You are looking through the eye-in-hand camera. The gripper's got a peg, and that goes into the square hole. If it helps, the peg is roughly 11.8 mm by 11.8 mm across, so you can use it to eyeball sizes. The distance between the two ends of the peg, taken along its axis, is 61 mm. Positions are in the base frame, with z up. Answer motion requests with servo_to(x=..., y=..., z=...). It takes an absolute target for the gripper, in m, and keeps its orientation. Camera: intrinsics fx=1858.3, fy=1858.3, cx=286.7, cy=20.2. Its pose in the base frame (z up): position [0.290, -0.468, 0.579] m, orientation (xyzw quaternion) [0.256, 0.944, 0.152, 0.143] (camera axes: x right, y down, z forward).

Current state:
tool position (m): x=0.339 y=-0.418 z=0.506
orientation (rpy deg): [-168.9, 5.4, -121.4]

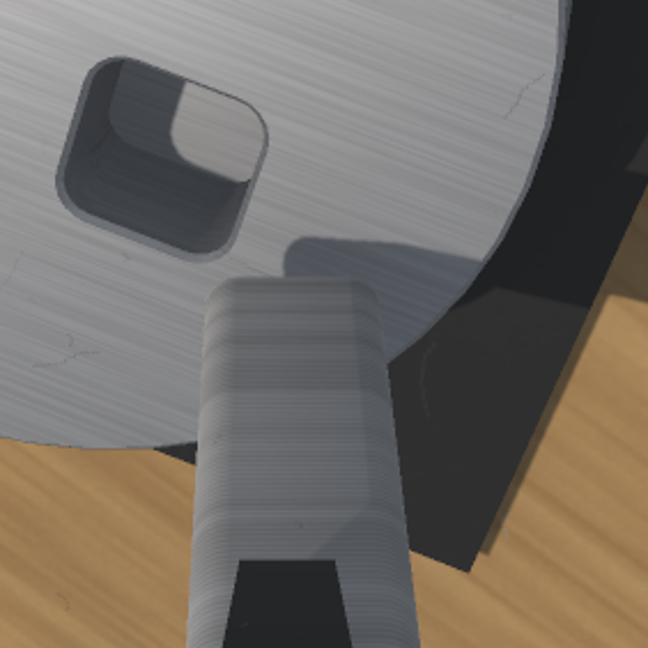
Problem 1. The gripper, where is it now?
x=0.339 y=-0.418 z=0.506
